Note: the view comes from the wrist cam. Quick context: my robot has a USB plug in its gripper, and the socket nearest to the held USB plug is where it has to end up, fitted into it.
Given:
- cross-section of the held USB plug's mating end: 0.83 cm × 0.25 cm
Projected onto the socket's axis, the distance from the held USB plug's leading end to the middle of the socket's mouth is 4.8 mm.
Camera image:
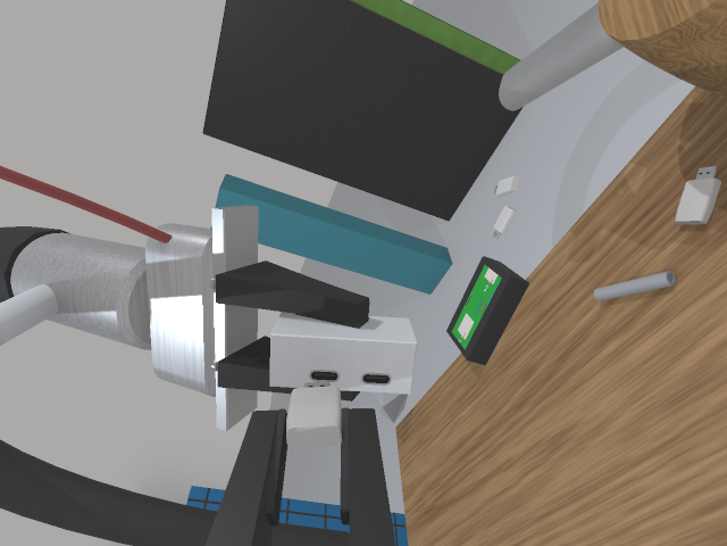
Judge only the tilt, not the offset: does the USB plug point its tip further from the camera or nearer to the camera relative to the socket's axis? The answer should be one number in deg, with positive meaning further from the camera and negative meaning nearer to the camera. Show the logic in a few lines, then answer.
Tip at (317, 385)
20 mm back along its center line: (314, 418)
If it were straight, that would be at (310, 421)
The difference has a component of 3.5 px nearer to the camera
At about 3.22 px/mm, that's 3.5 / 3.22 = 1.1 mm
Its back end leans asin(1.1 / 20) = 3° that way, so its tip points further from the camera
So: 3

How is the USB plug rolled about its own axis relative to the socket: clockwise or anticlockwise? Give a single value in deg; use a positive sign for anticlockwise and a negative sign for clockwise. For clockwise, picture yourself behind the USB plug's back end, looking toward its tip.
5

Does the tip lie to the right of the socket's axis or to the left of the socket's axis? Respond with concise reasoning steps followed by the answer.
Tip at (317, 385), socket at (324, 375)
Gap along the axis ≈ 4.8 mm
Pushed straight in, it lands at (318, 377)
Its miss has a component of 5.7 px to the left
Scale that way ≈ 3.03 px/mm
Offset = 5.7 / 3.03 = 1.9 mm
So: Left

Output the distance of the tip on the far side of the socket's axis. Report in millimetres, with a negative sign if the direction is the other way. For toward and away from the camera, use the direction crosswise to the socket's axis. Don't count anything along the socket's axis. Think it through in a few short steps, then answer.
Tip at (317, 385), socket at (324, 375)
Gap along the axis ≈ 4.8 mm
Pushed straight in, it lands at (318, 377)
Its miss has a component of 2.8 px further from the camera
Scale that way ≈ 2.75 px/mm
Offset = 2.8 / 2.75 = 1.0 mm
So: 1.0

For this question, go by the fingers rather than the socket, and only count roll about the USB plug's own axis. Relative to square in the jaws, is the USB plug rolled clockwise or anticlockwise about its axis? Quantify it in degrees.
0°

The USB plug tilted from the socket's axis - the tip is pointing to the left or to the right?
Left

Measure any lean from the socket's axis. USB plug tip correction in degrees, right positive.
3
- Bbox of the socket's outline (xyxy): [311, 371, 337, 380]
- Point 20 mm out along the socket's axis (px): (319, 409)
